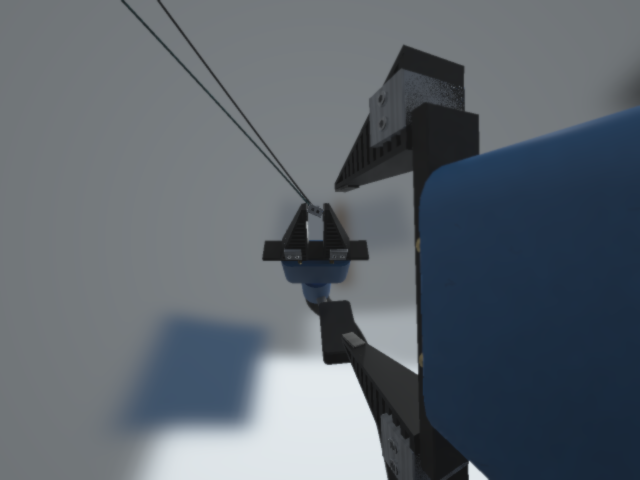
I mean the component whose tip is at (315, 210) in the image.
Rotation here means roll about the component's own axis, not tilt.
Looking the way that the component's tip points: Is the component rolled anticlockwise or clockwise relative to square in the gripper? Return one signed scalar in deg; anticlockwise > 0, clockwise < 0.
24
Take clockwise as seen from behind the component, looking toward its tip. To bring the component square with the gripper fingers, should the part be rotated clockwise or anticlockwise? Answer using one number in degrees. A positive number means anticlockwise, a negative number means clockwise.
-24
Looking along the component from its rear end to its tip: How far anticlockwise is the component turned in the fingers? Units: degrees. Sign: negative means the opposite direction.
24
